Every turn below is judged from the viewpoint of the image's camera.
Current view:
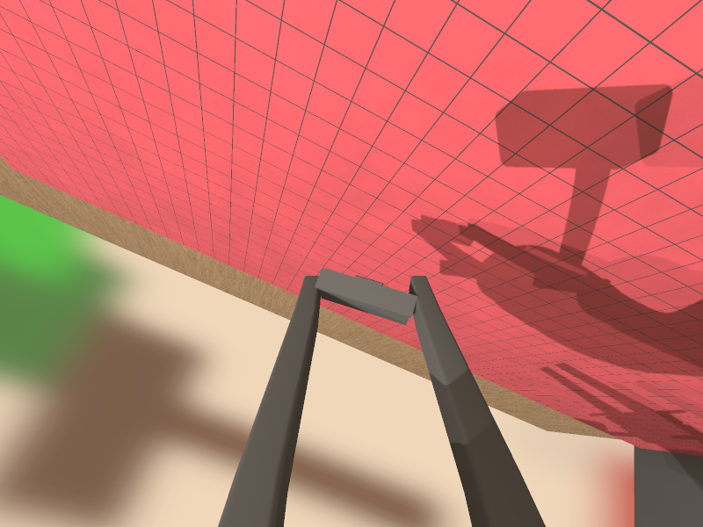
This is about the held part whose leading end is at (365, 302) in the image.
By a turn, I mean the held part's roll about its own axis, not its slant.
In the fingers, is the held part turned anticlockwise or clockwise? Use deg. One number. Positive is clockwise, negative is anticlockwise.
+19
